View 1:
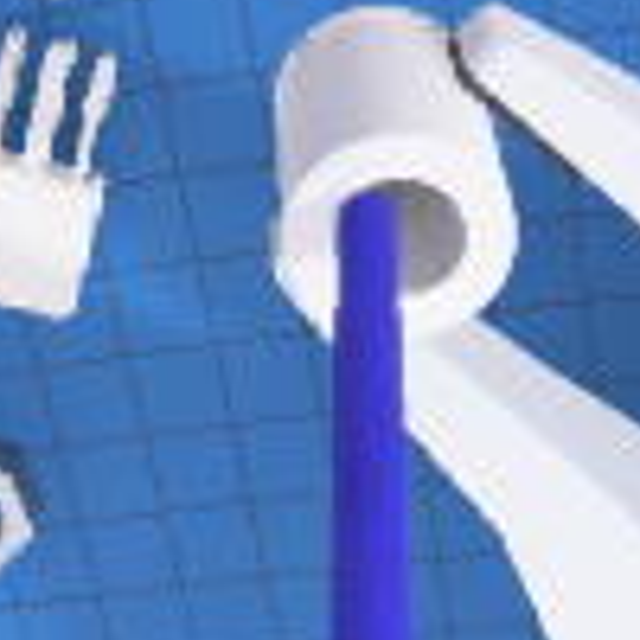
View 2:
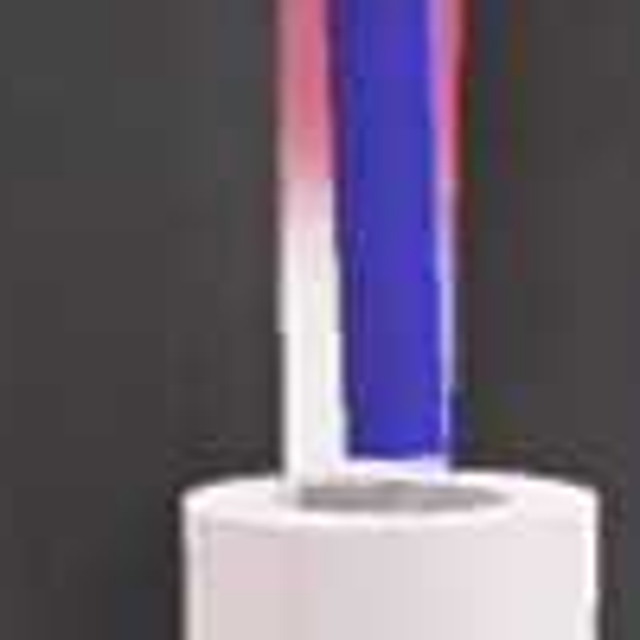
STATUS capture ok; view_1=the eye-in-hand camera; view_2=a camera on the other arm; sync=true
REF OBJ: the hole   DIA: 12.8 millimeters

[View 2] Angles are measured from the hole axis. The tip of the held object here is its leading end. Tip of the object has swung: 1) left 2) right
2
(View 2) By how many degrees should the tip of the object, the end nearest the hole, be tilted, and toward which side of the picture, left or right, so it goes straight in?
2° to the left
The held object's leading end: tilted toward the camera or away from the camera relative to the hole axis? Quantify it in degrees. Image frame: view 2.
toward, 2°
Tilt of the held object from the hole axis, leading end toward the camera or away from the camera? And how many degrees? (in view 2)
toward, 2°
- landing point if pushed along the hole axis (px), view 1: (365, 210)
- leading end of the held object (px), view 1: (366, 218)
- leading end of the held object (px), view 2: (394, 455)
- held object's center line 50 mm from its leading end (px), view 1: (370, 520)
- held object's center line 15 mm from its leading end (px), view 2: (383, 183)
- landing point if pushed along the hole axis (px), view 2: (395, 486)
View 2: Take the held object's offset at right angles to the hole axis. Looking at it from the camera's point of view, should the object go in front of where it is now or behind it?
front
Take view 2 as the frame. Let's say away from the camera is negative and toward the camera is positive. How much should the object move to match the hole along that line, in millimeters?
+4 mm
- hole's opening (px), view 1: (399, 238)
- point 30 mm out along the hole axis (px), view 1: (424, 402)
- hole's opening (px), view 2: (390, 497)
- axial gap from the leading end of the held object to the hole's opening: 2 mm
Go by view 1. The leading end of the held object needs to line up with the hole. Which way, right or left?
right
